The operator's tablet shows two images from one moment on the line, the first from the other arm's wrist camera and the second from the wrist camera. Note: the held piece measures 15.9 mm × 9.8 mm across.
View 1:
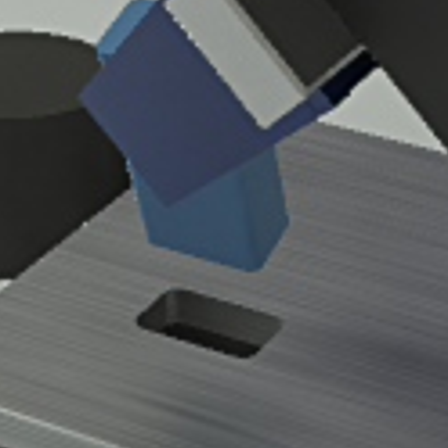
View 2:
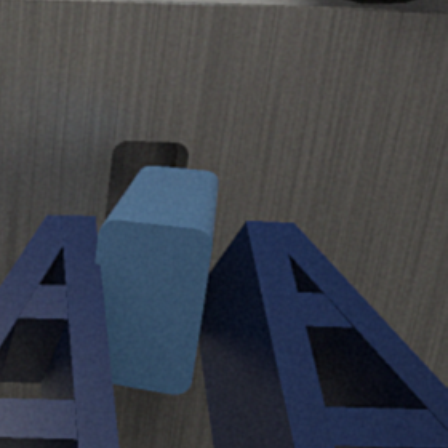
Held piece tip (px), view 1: x=217, y=229
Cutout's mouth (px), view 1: x=209, y=322
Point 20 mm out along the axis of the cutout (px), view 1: x=212, y=181
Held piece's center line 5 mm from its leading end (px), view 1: x=211, y=201
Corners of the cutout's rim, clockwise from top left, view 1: x=128, y=324, x=172, y=285, x=290, y=320, x=249, y=361
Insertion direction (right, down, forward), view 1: [-0.04, 0.91, 0.41]
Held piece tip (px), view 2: x=170, y=230
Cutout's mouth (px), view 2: x=144, y=200
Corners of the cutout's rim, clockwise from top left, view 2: x=113, y=140, x=190, y=142, x=174, y=258, x=101, y=255
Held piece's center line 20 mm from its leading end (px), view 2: x=156, y=272
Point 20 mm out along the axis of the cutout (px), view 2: x=188, y=236
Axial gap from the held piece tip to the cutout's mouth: 14 mm
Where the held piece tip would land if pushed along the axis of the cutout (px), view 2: x=143, y=206
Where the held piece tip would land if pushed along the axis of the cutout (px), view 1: x=215, y=324
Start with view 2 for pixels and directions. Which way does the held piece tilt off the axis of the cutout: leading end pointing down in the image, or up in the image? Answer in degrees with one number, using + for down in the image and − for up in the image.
1
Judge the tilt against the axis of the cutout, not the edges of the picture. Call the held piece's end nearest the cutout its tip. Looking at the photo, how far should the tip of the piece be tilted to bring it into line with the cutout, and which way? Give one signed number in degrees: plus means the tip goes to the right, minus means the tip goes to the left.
-21°
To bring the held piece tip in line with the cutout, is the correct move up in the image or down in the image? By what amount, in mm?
1 mm up
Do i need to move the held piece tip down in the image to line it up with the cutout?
No
